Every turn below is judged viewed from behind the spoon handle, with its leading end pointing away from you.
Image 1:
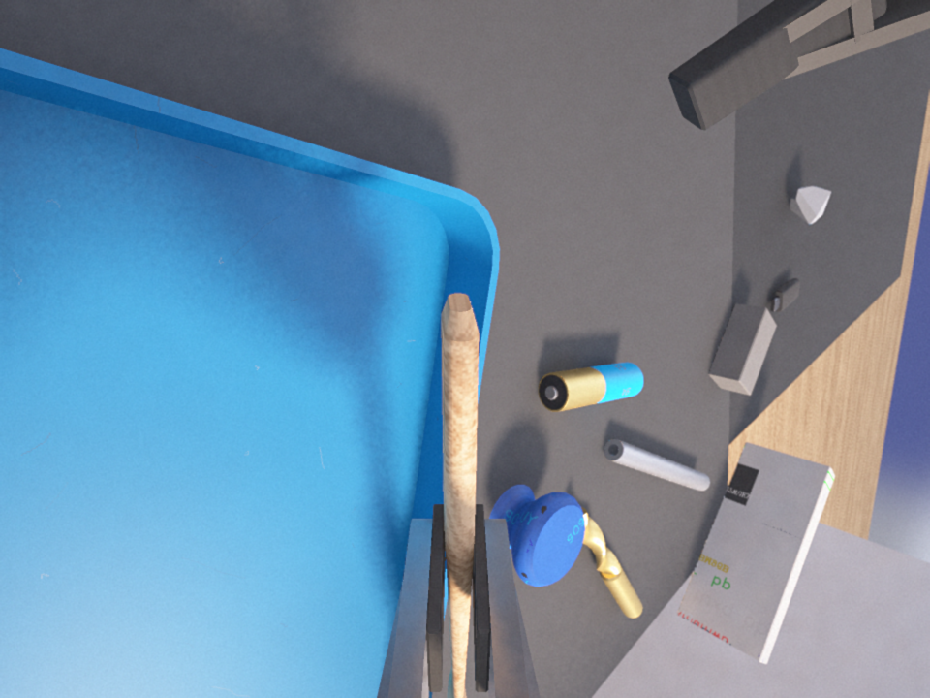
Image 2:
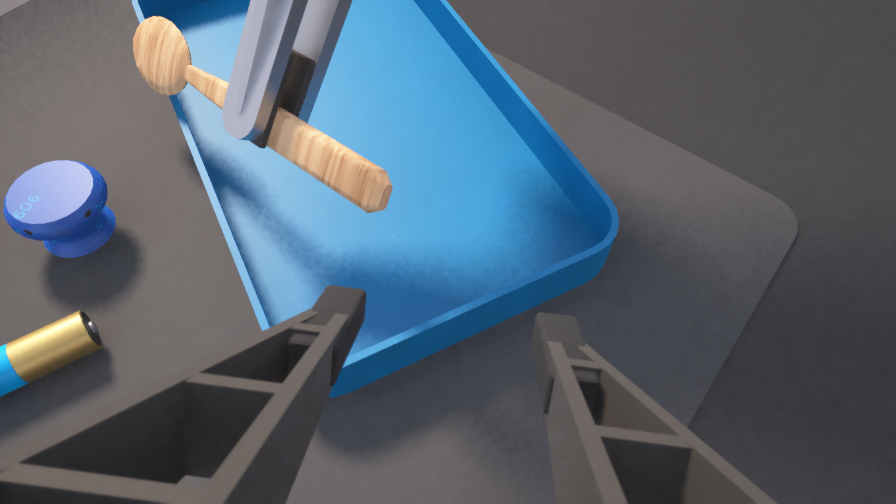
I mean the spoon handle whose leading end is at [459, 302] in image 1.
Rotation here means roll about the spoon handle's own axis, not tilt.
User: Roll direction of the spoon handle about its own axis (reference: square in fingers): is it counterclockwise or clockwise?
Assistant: clockwise
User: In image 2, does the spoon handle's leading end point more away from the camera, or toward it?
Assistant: toward
